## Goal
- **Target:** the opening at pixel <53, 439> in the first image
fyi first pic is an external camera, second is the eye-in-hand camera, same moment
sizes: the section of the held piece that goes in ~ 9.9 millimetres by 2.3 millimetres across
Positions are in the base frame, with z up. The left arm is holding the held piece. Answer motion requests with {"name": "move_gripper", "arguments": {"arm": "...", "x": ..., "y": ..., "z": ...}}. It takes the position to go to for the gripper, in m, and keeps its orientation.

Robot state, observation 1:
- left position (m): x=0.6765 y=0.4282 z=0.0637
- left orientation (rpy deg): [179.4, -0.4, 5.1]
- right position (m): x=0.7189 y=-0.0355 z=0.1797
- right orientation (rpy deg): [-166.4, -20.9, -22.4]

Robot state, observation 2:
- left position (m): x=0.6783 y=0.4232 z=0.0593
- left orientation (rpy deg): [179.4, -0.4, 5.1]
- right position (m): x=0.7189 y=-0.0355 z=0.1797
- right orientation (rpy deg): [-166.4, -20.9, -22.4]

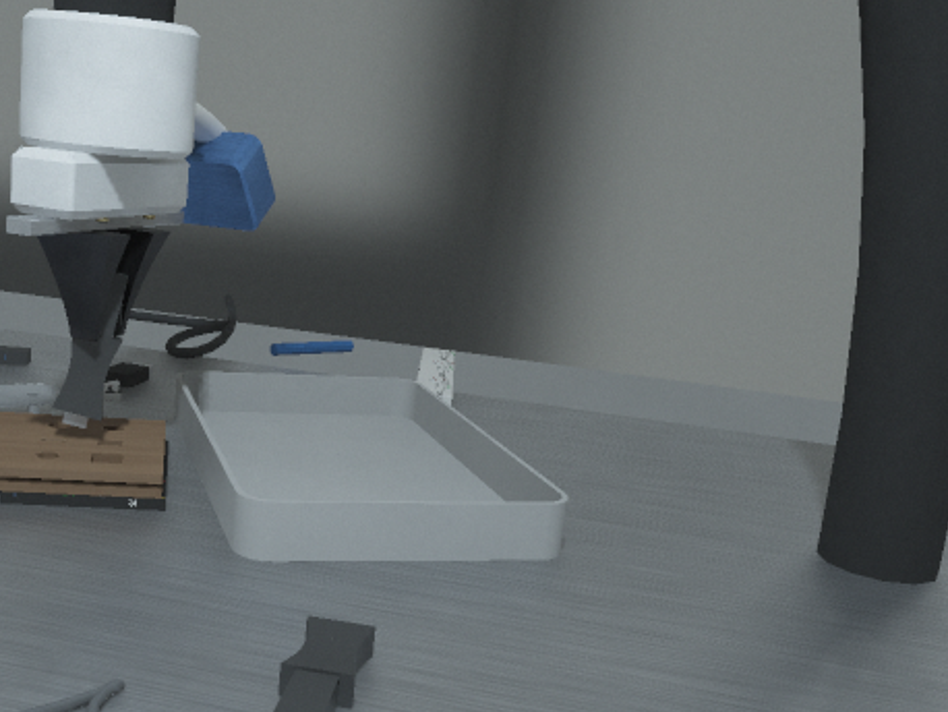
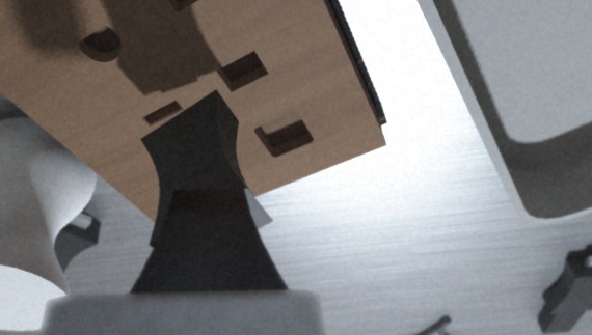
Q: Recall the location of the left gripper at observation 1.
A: x=0.6765 y=0.4282 z=0.0637

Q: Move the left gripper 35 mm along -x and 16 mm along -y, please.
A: {"name": "move_gripper", "arguments": {"arm": "left", "x": 0.6433, "y": 0.4072, "z": 0.0593}}
